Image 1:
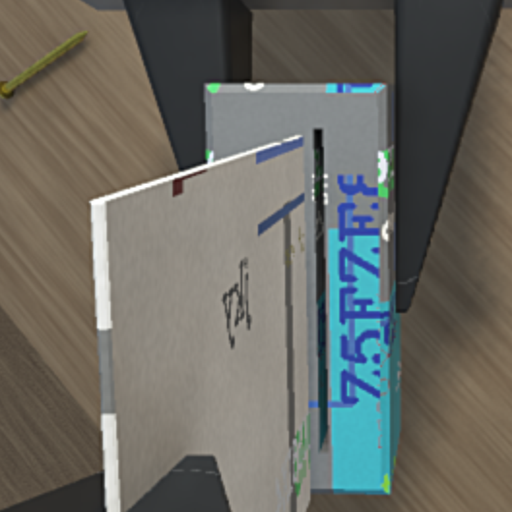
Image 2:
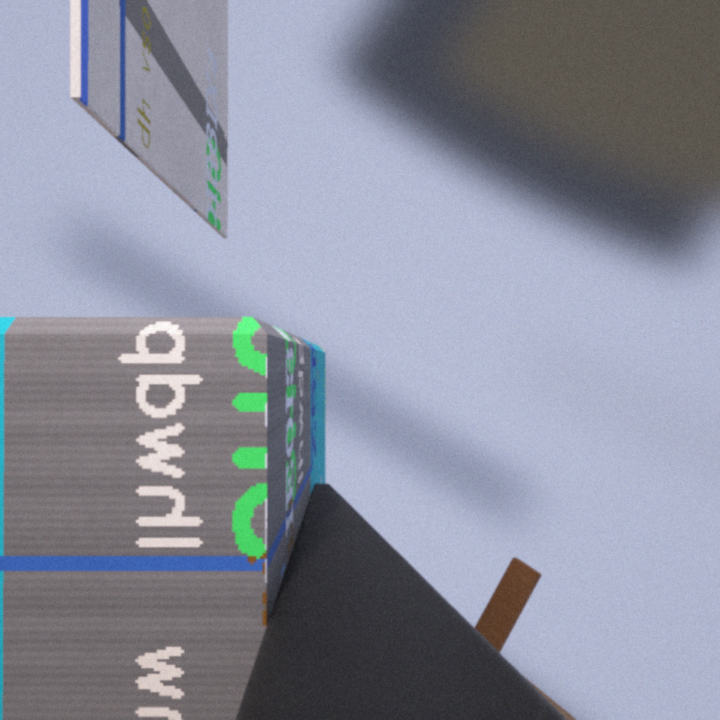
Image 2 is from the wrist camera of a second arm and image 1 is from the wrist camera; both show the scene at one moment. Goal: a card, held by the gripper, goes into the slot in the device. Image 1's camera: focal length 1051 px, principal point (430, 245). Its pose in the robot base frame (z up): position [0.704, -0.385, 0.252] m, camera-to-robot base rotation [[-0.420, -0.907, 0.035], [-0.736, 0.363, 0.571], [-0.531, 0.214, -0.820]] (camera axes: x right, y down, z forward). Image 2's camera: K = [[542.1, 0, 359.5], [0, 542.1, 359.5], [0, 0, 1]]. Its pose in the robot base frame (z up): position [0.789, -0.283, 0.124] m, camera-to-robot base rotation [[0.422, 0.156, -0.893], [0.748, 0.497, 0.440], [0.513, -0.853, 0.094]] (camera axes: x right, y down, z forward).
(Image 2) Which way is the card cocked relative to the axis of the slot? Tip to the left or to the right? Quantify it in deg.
0°
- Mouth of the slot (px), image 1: (321, 294)
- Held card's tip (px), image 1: (304, 321)
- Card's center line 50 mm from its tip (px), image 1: (232, 433)
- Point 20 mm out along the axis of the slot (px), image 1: (304, 321)
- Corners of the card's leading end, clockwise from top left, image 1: (297, 145), (303, 145), (310, 488), (304, 488)
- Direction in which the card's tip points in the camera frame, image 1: [0.02, -0.15, 0.99]
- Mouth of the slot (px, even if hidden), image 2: (176, 337)
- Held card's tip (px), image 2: (177, 193)
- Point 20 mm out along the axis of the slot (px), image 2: (177, 193)
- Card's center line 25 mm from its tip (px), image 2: (177, 15)
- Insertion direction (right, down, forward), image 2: [0.00, 1.00, -0.01]
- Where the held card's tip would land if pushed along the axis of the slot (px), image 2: (176, 337)
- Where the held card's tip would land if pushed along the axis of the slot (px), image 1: (321, 294)

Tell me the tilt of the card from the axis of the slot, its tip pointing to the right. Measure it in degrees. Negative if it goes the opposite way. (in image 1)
0
